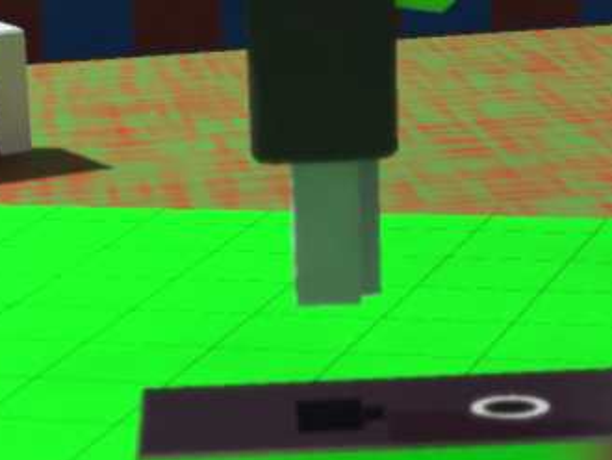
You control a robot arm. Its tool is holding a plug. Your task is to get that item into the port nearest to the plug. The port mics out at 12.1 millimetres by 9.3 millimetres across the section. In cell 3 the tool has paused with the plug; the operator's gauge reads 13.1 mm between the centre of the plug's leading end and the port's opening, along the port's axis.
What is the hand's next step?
It's lined up and straight, so slide it straight in.
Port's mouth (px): (330, 415)
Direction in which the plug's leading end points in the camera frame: [0.06, 0.94, 0.32]
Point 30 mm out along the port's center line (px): (322, 131)
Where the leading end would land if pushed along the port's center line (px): (330, 414)
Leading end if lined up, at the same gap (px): (327, 293)
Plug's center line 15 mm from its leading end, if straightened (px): (322, 149)
